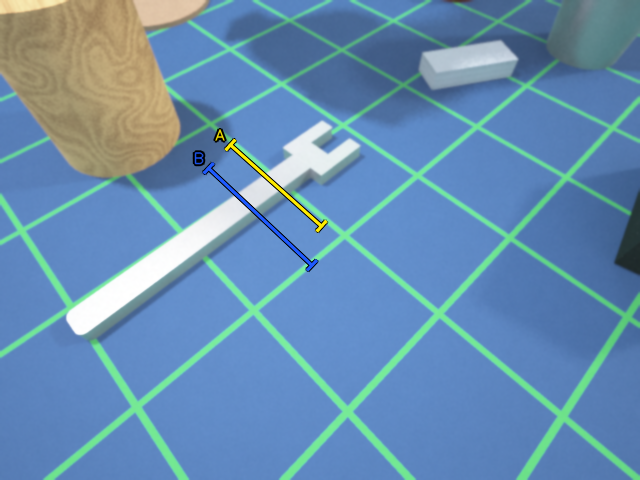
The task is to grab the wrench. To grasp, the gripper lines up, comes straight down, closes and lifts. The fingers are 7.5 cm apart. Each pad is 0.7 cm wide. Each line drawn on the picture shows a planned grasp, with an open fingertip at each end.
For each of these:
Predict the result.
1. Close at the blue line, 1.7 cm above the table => The fingers miss it, and close on air.
